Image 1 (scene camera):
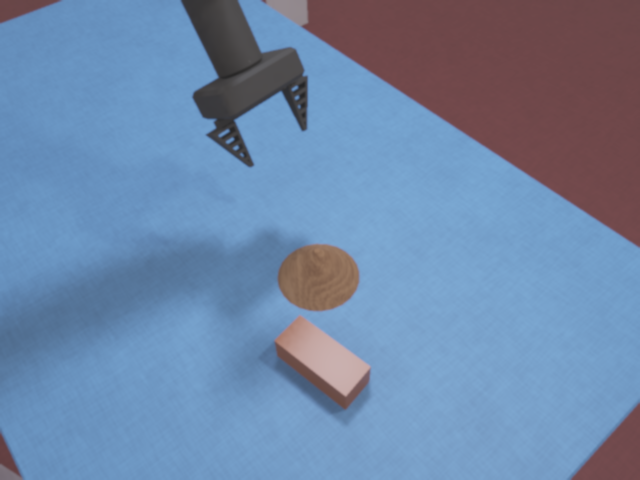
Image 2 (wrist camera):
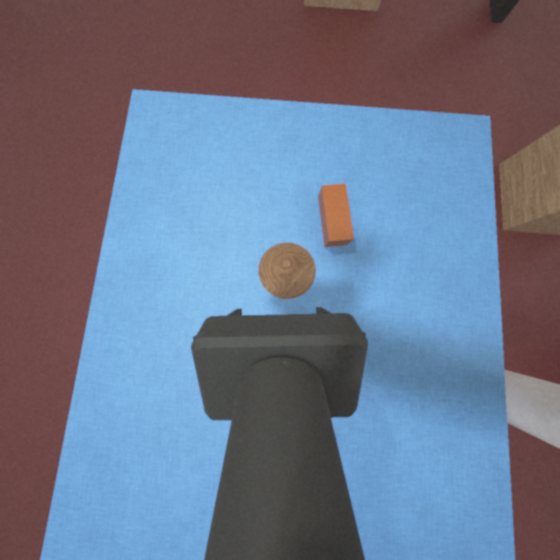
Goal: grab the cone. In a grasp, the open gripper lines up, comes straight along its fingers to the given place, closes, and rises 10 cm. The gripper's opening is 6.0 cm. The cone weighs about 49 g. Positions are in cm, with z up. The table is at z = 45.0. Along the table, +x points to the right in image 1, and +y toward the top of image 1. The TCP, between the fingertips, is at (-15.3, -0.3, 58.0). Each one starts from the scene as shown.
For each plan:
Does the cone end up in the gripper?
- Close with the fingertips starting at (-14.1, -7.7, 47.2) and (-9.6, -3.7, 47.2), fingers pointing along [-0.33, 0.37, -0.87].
No.
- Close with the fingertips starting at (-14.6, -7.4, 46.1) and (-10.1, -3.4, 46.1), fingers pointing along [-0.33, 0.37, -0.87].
No.
